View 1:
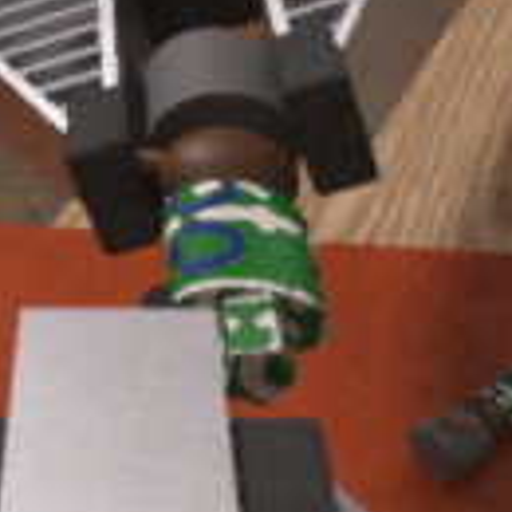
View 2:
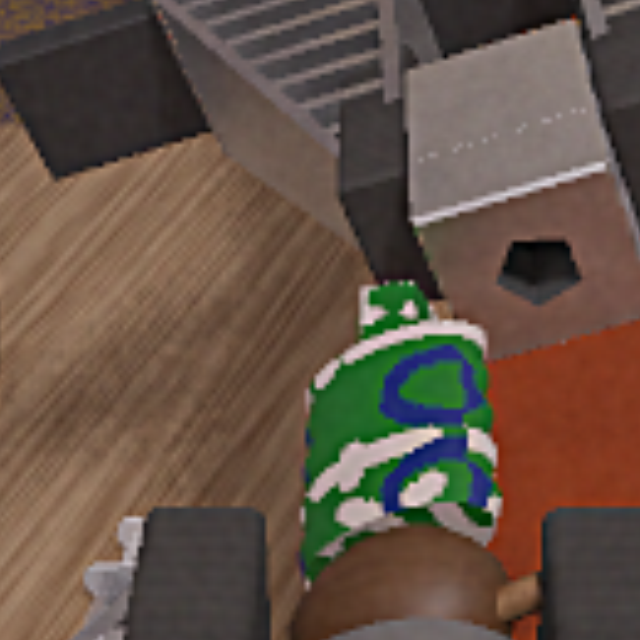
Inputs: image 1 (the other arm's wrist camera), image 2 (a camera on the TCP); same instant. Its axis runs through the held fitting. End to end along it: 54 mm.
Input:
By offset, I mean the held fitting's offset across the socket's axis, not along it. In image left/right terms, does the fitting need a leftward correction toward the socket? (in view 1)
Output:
Yes
